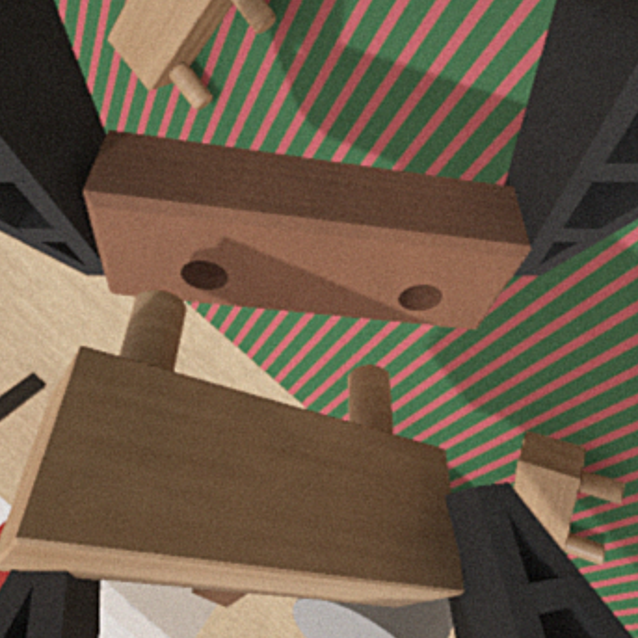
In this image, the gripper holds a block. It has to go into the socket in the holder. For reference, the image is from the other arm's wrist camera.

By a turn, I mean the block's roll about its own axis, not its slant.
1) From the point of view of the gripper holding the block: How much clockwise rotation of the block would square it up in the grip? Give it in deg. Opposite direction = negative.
-26
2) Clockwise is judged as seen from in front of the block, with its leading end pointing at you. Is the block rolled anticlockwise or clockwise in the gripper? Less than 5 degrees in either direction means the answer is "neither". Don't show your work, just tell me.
Anticlockwise
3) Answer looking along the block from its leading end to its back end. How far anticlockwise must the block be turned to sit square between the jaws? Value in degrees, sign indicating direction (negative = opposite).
-26
